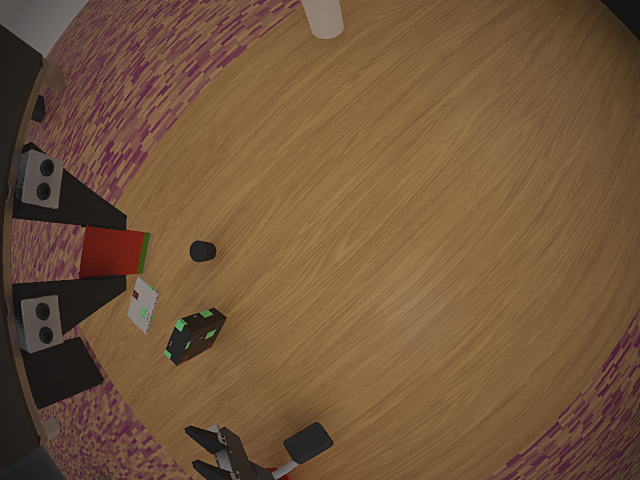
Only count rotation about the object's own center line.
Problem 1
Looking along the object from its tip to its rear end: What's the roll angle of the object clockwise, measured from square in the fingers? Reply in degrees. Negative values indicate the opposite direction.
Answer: -14

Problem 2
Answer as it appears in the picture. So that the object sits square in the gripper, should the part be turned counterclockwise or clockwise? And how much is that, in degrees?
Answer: Counterclockwise, 14 degrees
